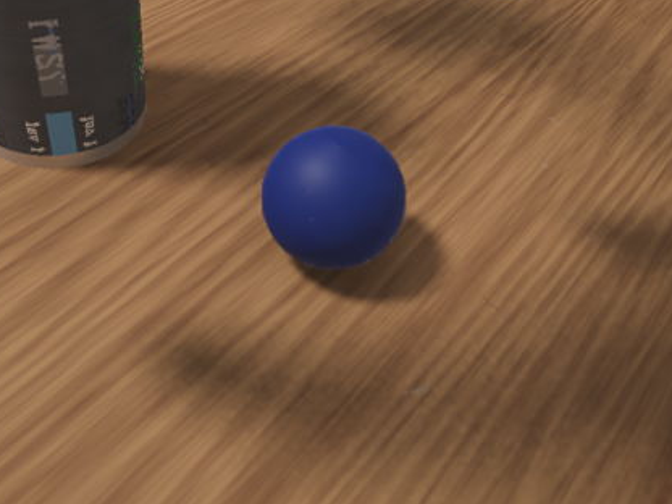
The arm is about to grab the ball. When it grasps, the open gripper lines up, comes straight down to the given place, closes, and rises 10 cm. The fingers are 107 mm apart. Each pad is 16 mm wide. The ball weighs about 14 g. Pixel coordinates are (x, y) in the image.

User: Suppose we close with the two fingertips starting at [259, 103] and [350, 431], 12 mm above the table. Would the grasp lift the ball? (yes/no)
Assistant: yes
